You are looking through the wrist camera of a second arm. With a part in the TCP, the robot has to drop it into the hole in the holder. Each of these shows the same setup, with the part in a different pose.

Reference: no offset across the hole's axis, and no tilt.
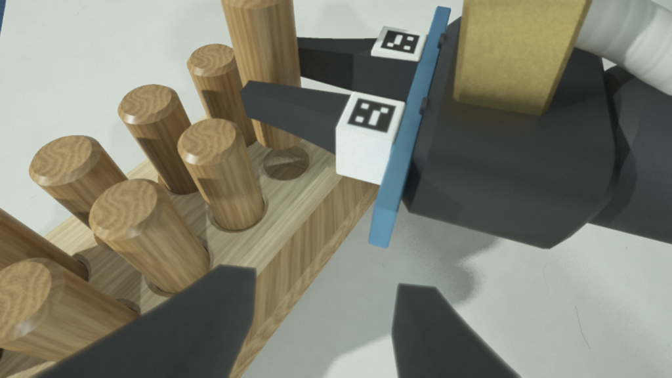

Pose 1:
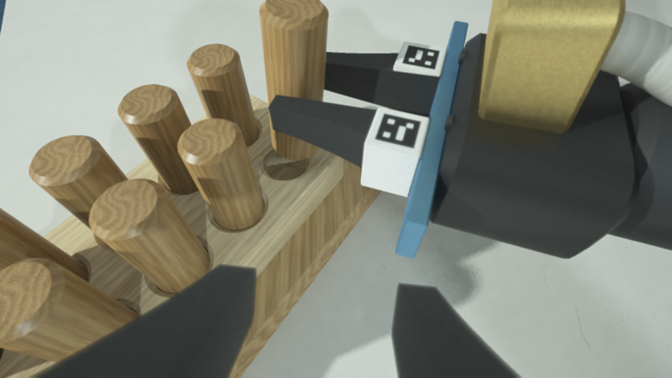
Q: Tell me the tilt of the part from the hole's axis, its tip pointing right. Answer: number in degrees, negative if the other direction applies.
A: -5

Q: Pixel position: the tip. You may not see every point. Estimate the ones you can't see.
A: [296, 144]

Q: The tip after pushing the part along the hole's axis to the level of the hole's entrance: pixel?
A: [298, 159]

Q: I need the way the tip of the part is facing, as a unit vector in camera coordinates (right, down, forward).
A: [-0.08, 0.58, 0.81]

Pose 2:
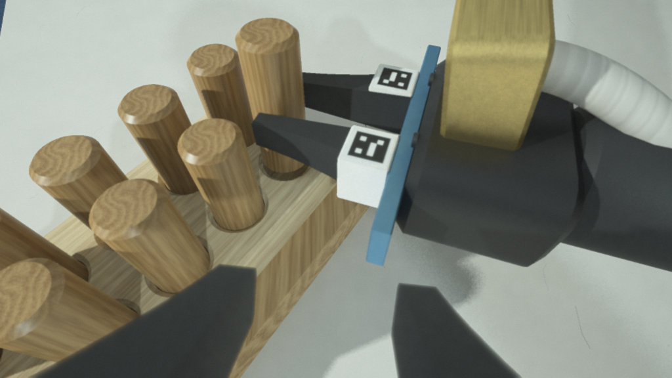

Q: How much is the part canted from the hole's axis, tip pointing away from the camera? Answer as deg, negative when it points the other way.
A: -2

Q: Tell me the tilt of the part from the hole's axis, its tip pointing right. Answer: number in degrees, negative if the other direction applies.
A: -1

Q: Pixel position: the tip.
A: [286, 157]

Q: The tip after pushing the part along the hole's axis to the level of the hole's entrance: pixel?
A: [286, 159]

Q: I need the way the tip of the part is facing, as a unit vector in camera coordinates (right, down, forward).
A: [-0.01, 0.61, 0.80]
